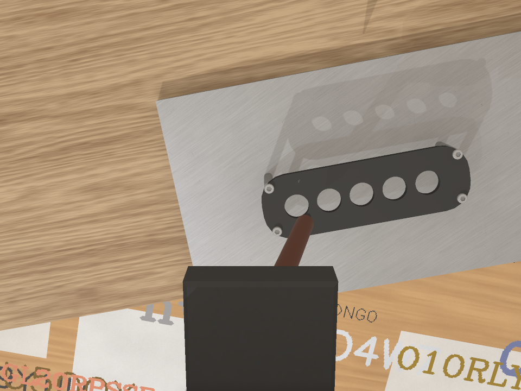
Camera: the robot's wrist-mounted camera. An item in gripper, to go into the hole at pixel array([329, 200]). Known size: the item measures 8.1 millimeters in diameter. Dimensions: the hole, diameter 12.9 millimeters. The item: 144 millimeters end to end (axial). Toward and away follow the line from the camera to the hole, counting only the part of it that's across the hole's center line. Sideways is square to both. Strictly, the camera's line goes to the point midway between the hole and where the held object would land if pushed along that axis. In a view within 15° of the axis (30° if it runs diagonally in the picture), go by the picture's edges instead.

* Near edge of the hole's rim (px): (324, 189)
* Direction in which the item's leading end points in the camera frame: [0.20, -0.23, 0.95]
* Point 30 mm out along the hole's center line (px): (336, 215)
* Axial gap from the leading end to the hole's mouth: 22.1 mm
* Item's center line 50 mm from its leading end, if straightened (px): (319, 245)
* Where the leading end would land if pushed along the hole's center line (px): (305, 202)
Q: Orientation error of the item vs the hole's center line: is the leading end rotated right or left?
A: Right
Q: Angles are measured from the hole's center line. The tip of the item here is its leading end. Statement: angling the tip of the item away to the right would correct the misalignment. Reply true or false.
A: false
